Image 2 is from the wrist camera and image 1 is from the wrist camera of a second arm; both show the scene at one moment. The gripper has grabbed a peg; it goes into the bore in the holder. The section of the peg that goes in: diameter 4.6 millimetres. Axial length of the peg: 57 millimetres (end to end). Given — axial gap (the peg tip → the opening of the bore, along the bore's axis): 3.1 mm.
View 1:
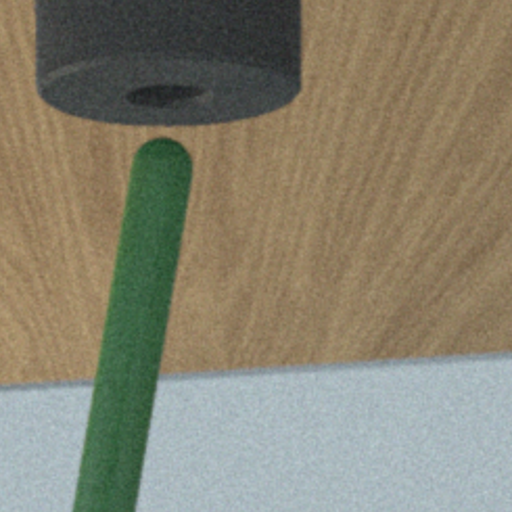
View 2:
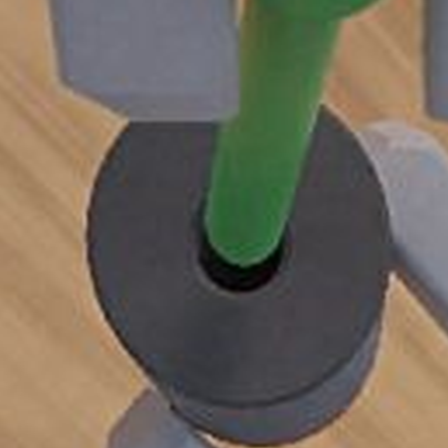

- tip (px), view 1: [167, 138]
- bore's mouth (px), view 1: [169, 97]
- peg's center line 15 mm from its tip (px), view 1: [133, 340]
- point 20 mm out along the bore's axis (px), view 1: [172, 369]
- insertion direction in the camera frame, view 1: [-0.01, -1.00, -0.02]
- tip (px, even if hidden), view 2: [241, 235]
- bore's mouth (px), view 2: [239, 244]
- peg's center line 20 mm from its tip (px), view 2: [271, 107]
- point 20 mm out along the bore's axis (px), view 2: [220, 172]
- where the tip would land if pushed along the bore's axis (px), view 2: [243, 244]
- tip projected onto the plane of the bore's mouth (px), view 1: [167, 96]

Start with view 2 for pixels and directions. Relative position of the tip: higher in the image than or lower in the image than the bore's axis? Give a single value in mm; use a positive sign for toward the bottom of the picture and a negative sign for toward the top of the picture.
0.0

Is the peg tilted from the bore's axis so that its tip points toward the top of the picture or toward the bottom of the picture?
down

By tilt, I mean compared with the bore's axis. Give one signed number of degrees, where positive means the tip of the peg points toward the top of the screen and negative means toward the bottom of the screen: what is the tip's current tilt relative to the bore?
-7

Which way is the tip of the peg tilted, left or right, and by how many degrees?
Left, 7 degrees

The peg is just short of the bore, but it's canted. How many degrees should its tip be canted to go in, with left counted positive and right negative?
-7°
